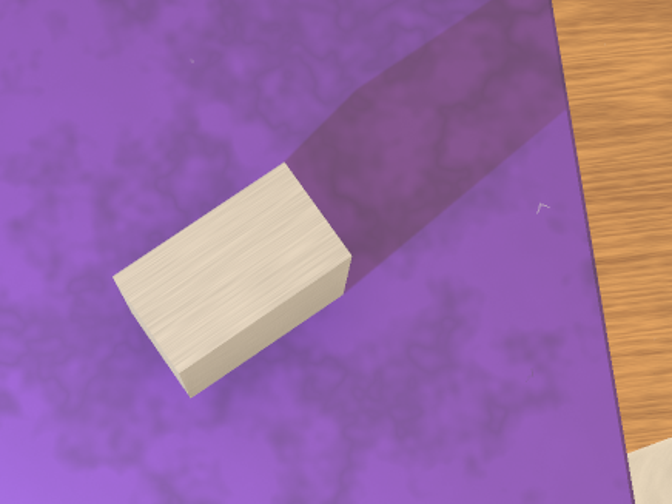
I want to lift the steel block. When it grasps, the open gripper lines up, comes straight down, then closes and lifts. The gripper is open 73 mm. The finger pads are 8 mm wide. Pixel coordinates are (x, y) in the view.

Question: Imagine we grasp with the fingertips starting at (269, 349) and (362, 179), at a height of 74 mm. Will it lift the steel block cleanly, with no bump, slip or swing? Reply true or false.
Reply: false
